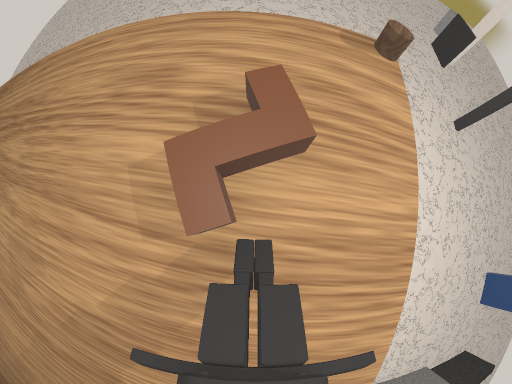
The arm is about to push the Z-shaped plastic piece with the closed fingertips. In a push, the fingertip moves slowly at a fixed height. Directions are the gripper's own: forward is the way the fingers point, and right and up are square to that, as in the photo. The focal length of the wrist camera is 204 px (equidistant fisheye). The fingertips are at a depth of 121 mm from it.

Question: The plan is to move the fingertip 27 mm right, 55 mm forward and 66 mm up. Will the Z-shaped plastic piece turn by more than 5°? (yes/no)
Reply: yes

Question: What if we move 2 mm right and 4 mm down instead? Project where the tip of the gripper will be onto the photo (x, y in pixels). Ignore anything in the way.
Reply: (257, 254)
